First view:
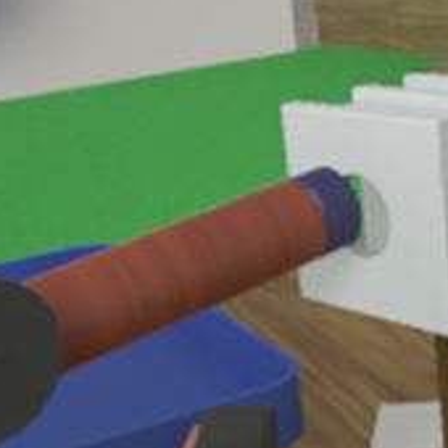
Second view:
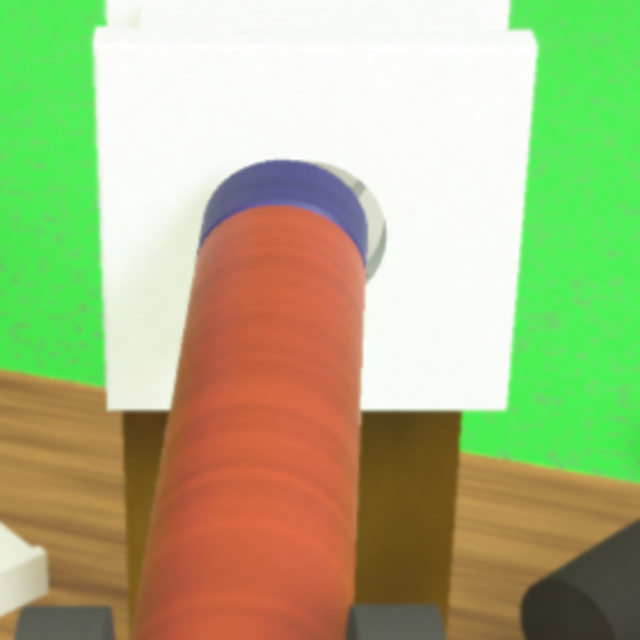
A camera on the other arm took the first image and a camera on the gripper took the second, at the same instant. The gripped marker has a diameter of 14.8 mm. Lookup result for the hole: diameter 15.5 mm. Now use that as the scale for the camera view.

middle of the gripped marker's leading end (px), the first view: [338, 204]
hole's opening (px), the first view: [359, 216]
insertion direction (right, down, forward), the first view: [0.66, -0.23, 0.71]
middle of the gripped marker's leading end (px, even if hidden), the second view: [285, 225]
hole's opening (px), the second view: [302, 238]
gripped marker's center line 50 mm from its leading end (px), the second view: [245, 609]
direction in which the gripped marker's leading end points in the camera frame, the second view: [0.05, -0.59, 0.81]
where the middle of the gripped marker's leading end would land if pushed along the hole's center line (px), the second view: [284, 210]
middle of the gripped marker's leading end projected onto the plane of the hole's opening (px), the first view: [351, 199]
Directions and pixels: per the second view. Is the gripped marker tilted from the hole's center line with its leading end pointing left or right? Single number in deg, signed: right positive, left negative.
5
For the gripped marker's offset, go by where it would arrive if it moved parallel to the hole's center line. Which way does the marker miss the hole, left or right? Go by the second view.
left
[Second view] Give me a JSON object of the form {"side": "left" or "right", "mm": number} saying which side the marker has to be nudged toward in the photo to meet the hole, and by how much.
{"side": "right", "mm": 1}
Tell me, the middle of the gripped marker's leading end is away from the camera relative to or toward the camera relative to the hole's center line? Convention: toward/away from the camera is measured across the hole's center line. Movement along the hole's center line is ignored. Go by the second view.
toward
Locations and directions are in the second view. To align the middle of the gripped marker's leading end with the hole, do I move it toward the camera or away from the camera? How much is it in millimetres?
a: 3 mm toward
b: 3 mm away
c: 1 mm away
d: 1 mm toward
b
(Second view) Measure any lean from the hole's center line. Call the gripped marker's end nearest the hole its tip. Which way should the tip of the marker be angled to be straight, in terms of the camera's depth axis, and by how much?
Away from the camera, 5°
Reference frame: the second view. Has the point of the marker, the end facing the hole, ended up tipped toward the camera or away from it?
Toward the camera
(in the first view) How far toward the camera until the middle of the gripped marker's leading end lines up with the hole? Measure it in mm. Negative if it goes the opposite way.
1
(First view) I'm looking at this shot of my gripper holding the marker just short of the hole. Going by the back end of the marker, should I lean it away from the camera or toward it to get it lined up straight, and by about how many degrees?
Toward the camera, 6°
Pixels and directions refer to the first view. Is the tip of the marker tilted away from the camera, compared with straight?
No
